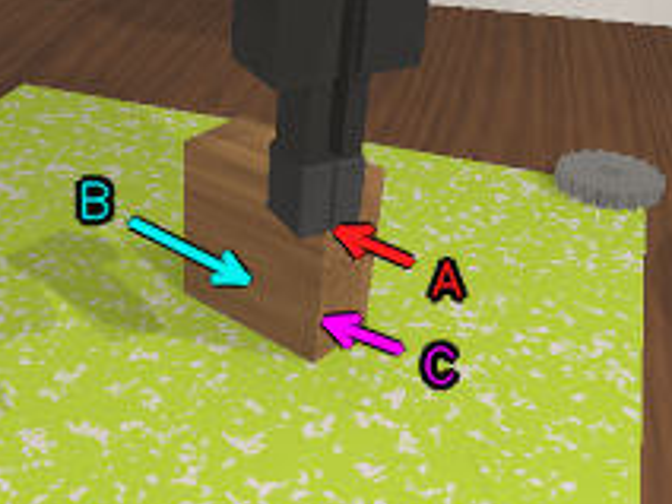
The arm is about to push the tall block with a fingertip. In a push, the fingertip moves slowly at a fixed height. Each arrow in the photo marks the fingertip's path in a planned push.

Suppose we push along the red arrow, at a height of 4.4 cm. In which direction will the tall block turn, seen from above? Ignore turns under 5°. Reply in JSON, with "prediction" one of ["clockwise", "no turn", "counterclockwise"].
{"prediction": "no turn"}

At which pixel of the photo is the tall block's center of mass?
[277, 235]

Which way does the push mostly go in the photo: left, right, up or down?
left

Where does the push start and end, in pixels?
From [408, 261] to [340, 231]
